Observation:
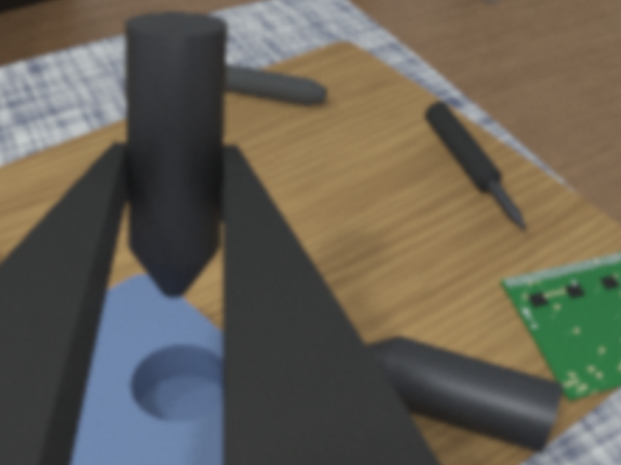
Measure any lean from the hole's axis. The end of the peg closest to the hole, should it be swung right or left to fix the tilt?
It should be swung right.
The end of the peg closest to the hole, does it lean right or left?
It leans left.
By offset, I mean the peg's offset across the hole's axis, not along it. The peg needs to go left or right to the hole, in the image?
Left
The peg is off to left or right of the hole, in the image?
Right
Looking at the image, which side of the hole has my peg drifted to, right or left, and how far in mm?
Right, 1.3 mm
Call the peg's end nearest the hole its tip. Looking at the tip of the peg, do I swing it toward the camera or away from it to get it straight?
Away
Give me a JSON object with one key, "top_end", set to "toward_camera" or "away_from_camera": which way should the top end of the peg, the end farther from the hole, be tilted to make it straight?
{"top_end": "toward_camera"}
